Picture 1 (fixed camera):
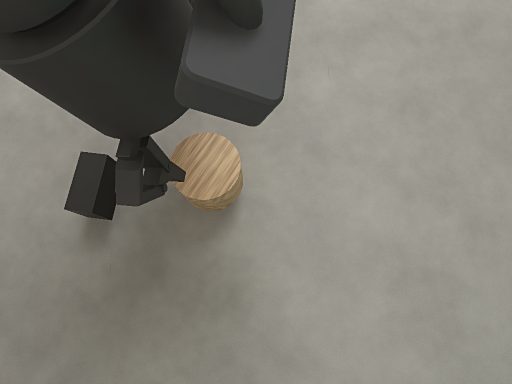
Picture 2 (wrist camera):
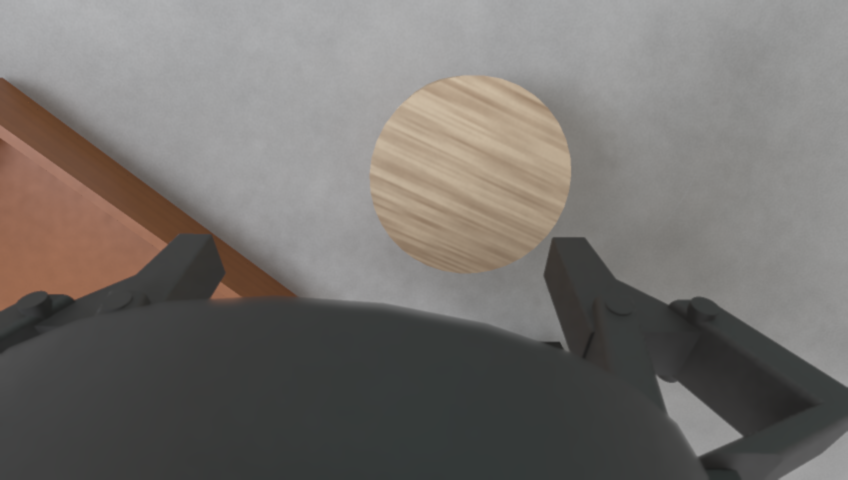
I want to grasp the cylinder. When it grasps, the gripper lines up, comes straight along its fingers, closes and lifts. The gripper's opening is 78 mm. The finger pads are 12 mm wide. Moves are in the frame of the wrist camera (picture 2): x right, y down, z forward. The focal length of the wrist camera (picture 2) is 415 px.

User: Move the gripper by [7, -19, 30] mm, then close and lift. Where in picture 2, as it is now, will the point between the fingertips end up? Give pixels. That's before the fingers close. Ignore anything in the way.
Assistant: [414, 190]

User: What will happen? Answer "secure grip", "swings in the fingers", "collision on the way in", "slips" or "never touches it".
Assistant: collision on the way in
